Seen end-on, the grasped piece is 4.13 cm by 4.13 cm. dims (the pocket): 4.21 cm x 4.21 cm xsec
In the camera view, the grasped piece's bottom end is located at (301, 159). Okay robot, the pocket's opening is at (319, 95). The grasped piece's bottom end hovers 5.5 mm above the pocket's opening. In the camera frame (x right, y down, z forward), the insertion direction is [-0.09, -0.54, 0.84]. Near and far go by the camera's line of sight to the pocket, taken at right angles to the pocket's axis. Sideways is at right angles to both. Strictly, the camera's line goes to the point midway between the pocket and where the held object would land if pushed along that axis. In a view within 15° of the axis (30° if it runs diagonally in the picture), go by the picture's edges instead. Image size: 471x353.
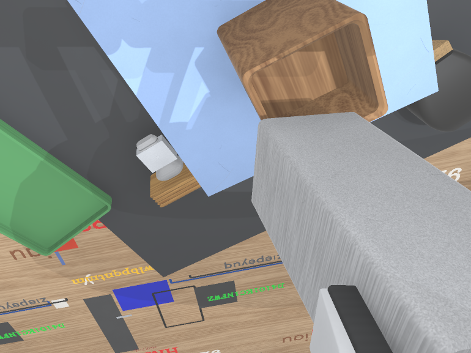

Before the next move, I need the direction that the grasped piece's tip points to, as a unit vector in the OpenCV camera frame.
[-0.15, -0.45, 0.88]
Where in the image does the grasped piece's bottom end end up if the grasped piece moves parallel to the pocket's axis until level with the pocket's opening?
(296, 151)
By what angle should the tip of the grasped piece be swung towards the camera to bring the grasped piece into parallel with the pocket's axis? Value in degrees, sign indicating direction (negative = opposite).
2
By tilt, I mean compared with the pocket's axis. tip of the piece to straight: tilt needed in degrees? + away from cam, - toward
-2°
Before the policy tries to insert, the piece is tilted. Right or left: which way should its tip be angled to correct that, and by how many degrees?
Right, 7 degrees
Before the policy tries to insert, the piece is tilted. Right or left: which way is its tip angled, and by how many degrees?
Left, 7 degrees
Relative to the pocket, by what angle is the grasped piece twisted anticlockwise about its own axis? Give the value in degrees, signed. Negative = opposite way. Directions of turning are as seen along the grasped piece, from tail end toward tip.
-29
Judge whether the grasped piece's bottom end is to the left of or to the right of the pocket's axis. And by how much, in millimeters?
20.1 mm left
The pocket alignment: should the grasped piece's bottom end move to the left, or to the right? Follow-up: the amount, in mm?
20.1 mm right
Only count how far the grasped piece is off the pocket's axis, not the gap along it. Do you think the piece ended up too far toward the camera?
No
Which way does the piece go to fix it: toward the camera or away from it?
Toward the camera, 18.2 mm.
